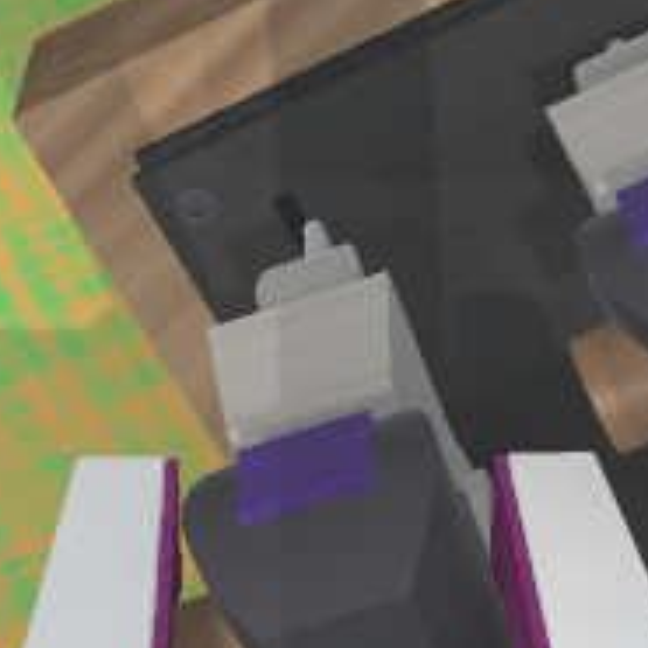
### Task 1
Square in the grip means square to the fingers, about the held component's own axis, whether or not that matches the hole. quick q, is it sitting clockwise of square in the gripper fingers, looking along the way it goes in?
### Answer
no
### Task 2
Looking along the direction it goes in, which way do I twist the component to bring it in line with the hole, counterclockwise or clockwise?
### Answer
Twist it 7° counterclockwise.
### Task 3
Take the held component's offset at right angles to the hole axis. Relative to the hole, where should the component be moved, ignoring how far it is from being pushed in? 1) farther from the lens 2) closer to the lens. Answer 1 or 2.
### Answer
1
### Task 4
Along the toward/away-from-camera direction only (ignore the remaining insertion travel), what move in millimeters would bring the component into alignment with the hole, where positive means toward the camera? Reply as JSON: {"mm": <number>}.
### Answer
{"mm": -1.2}
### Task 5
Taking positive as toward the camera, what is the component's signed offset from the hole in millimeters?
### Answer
+1.2 mm
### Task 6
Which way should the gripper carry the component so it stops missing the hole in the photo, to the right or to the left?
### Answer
It should carry it to the left.
